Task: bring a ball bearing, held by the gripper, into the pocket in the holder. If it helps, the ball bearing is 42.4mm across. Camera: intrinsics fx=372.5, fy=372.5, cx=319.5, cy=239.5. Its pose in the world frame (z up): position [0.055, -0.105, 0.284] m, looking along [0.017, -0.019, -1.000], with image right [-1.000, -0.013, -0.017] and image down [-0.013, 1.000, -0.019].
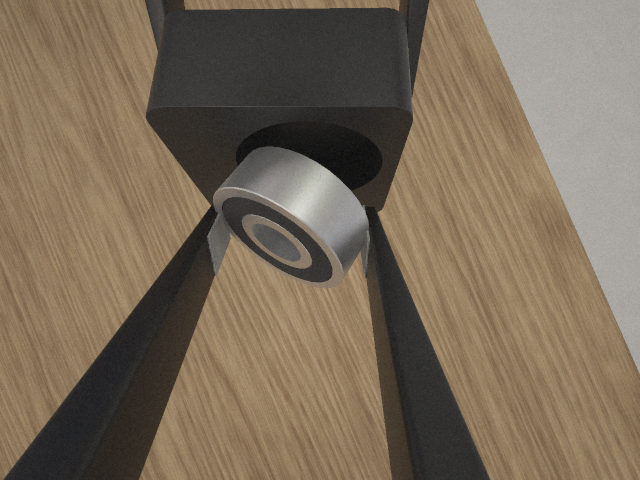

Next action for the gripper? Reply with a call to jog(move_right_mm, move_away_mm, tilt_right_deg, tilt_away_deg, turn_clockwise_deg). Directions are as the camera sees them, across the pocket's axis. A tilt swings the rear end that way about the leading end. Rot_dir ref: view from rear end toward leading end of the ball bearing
jog(1.1, -3.2, 29, 10, 0)
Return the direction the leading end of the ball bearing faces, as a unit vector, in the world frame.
[-0.48, -0.77, -0.42]
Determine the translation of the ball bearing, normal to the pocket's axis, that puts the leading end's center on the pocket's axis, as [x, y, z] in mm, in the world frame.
[-1.3, -0.9, 3.0]
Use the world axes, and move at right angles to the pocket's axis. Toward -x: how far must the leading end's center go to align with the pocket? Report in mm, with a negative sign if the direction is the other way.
1
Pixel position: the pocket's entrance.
(309, 165)
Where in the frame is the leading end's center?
(304, 203)
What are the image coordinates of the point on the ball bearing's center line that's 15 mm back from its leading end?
(276, 242)
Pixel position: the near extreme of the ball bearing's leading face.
(311, 159)
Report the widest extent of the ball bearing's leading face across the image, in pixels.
145 px
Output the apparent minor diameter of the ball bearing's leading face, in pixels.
70 px
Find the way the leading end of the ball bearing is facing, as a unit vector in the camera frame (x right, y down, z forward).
[0.50, -0.76, 0.43]
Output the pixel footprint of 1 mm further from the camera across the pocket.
1.7
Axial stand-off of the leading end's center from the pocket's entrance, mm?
11 mm
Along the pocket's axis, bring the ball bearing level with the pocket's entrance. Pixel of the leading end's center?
(305, 170)
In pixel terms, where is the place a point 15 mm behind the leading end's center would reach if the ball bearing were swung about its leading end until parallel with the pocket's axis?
(302, 252)
